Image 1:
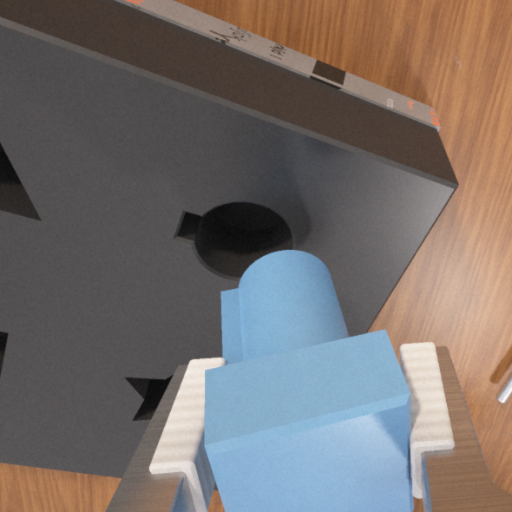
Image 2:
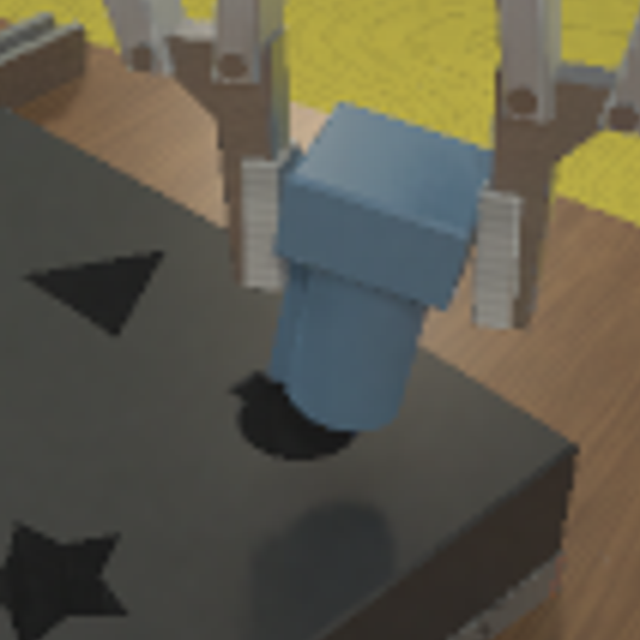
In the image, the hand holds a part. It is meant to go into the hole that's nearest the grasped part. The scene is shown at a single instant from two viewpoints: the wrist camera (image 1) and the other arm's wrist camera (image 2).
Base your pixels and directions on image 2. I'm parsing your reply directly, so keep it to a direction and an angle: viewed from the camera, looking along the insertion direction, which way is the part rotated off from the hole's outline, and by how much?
counterclockwise 27°

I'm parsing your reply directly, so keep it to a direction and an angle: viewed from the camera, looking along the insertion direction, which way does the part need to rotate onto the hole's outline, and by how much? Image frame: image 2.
clockwise 27°

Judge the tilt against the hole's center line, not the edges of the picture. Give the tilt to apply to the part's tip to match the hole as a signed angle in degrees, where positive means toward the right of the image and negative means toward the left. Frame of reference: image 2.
+10°

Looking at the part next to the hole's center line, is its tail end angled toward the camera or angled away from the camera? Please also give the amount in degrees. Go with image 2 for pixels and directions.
Away, 1 degree

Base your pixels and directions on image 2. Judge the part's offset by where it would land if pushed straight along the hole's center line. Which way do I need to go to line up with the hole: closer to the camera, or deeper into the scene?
Deeper into the scene.

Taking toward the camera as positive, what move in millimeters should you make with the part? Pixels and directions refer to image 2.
-7.0 mm
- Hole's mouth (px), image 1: (244, 243)
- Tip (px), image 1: (285, 285)
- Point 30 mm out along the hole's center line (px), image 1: (228, 340)
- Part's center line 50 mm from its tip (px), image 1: (322, 482)
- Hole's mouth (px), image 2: (299, 416)
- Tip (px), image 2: (342, 398)
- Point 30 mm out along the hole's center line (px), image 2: (298, 290)
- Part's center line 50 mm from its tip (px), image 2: (400, 166)
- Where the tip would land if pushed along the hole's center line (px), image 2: (341, 442)
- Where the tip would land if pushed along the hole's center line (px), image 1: (286, 254)

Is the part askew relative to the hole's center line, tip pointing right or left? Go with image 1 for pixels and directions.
Left
